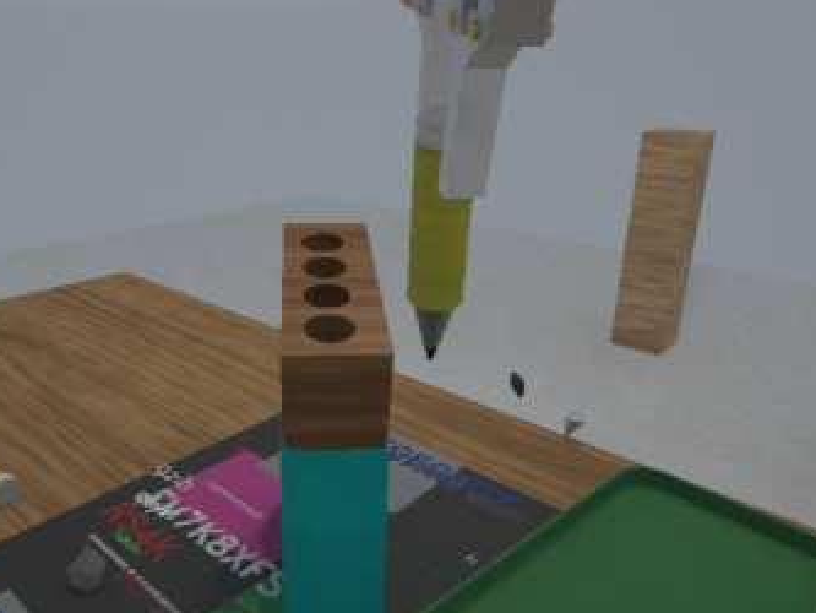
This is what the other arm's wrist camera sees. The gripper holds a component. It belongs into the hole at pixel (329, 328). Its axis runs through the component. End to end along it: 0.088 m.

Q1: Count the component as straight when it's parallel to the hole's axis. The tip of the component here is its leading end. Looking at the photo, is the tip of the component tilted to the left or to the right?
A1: To the right.
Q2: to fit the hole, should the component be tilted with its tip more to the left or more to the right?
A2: left
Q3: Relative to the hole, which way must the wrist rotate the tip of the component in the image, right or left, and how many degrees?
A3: Left, 2 degrees
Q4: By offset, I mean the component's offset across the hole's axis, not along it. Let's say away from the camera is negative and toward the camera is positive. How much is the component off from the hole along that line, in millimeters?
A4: +21.1 mm
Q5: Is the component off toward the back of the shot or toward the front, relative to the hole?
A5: Toward the front
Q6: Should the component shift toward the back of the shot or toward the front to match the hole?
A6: Toward the back
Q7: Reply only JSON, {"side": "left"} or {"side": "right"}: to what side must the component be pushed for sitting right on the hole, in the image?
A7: {"side": "left"}
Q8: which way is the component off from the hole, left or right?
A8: right
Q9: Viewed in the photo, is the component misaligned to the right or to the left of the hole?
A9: Right
